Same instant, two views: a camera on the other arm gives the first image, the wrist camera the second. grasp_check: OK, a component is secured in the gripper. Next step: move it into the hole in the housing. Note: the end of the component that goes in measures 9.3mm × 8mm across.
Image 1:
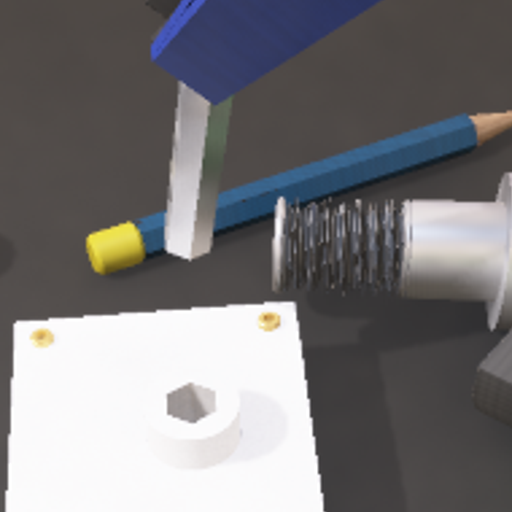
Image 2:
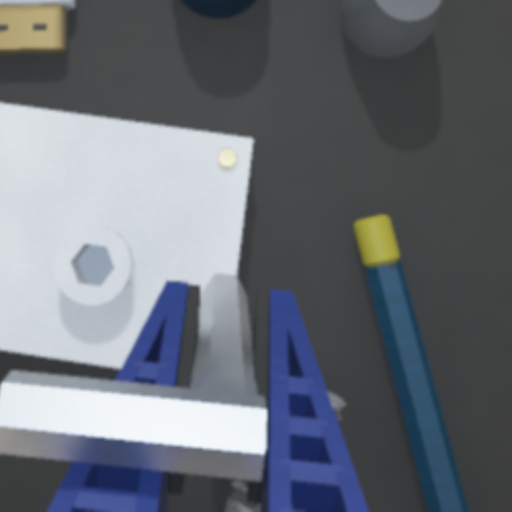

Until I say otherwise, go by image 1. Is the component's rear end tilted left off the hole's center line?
no
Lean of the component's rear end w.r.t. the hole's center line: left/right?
right
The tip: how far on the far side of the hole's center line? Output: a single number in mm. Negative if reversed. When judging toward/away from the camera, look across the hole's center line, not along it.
29.5
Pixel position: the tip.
(186, 245)
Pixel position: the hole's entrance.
(191, 402)
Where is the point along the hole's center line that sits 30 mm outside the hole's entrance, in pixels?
(180, 272)
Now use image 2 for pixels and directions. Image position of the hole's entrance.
(92, 264)
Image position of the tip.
(224, 293)
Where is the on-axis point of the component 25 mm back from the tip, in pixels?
(224, 323)
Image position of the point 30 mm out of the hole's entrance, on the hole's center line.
(72, 269)
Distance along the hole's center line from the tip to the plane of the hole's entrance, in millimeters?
10.1 mm
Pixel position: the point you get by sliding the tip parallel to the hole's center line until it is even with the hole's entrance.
(222, 290)
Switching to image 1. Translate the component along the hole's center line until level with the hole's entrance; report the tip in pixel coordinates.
(189, 286)
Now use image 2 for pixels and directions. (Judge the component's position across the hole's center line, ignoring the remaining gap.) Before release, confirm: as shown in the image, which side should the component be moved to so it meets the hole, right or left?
Left
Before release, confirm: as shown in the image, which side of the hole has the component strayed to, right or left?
Right
